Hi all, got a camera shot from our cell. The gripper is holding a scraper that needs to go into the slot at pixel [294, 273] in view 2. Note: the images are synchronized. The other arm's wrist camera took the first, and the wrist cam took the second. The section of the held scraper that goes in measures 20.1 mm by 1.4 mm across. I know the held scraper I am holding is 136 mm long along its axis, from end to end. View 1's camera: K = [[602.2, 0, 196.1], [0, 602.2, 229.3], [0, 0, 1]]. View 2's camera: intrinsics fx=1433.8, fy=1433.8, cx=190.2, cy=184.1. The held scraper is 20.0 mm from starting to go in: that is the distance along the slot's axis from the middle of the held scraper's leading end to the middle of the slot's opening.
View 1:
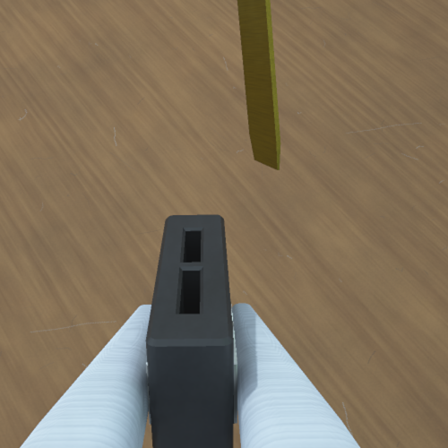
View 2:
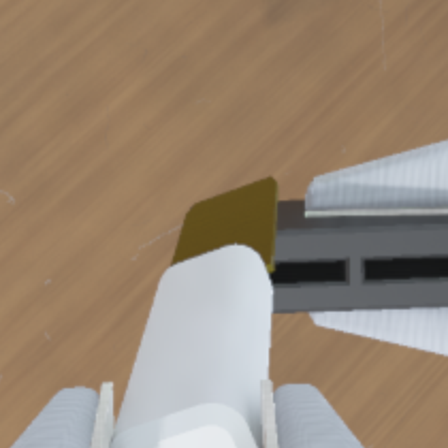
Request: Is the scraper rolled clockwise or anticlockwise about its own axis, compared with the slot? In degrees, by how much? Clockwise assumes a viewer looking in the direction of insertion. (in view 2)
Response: 18.7° anticlockwise

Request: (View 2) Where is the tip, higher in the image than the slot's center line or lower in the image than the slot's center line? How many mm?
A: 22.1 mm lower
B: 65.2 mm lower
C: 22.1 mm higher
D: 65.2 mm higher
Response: C

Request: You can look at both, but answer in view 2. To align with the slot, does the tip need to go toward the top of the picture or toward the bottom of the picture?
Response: Down

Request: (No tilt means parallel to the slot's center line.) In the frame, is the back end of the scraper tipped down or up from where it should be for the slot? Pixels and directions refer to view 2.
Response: down

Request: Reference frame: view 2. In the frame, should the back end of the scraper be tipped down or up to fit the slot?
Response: up

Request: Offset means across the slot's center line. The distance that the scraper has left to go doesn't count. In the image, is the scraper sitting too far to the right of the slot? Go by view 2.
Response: No

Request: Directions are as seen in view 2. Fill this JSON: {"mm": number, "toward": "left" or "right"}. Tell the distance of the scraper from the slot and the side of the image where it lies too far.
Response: {"mm": 14.1, "toward": "left"}

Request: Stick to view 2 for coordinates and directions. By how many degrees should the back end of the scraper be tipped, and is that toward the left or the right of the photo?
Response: 3.2°, toward the right.

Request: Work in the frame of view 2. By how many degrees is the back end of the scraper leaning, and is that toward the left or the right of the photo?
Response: 3.2°, toward the left.

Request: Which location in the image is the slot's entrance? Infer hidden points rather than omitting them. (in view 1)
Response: [192, 243]

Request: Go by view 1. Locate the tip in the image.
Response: [266, 164]

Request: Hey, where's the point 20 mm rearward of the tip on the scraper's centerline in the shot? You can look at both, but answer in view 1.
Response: [260, 98]

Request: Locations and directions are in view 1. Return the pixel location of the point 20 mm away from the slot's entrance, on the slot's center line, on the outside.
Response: [190, 179]

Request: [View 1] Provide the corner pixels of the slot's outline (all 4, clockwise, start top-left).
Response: [185, 228], [201, 228], [200, 260], [183, 261]

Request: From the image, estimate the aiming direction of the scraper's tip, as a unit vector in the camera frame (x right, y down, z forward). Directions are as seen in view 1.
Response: [0.12, 0.94, 0.33]

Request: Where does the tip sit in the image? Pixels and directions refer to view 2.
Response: [233, 190]

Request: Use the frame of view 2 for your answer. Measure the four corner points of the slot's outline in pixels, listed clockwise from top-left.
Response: [242, 265], [345, 261], [346, 282], [242, 286]

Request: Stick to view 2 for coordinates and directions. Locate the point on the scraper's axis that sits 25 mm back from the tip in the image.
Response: [228, 222]

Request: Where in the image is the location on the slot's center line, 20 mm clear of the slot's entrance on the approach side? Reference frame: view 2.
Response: [299, 292]

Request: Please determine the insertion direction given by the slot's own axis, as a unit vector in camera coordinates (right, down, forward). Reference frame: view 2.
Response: [0.02, -0.15, 0.99]

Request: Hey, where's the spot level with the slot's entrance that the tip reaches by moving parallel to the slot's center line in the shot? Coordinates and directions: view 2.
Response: [232, 177]

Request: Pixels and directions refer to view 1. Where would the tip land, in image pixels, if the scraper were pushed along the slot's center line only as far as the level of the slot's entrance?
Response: [264, 225]

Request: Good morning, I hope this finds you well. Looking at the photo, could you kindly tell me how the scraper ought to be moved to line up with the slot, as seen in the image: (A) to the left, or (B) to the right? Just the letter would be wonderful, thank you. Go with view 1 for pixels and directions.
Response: A

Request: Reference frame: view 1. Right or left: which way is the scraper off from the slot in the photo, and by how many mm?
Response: Right, 22.1 mm

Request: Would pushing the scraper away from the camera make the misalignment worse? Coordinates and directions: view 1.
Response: Yes

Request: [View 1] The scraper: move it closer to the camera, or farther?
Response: Closer
